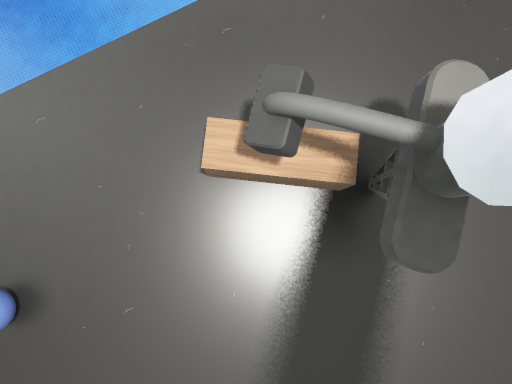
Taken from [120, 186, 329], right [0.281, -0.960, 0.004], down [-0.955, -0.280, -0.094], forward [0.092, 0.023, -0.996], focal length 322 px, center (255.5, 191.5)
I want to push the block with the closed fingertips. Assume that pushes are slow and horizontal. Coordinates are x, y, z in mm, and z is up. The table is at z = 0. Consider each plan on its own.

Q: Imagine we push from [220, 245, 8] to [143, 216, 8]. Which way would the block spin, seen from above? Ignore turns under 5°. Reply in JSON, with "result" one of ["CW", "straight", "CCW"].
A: {"result": "CCW"}

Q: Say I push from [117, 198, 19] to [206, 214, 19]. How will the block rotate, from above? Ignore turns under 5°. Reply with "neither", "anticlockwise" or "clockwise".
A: clockwise

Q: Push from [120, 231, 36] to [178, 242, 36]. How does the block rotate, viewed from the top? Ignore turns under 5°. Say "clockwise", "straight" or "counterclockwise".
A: clockwise

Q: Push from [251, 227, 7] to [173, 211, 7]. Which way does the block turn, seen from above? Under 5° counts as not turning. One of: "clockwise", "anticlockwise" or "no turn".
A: anticlockwise

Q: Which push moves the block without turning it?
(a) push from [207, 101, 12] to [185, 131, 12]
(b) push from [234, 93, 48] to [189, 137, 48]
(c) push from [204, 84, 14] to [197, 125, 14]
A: (c)

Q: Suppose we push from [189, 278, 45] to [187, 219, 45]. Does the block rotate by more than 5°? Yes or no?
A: No

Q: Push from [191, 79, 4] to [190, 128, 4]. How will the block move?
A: It slides along with almost no turn.
